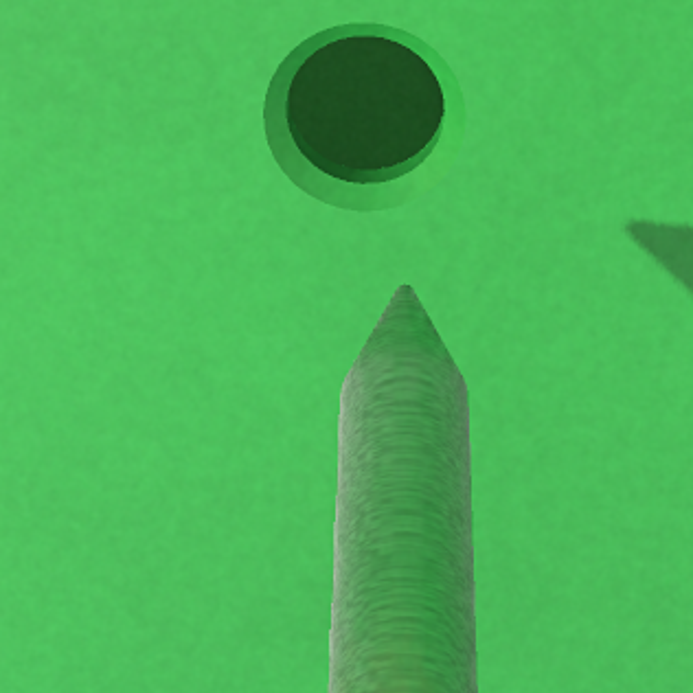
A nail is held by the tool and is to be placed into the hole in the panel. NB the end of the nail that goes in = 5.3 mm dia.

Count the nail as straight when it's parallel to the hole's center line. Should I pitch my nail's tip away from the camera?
Yes.
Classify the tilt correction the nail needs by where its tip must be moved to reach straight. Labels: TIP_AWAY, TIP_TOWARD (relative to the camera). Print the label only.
TIP_AWAY
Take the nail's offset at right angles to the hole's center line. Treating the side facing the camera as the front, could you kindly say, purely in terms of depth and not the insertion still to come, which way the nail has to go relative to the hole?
Toward the front
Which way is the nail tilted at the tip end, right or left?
Left
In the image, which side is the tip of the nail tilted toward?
Left
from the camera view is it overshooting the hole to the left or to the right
to the right
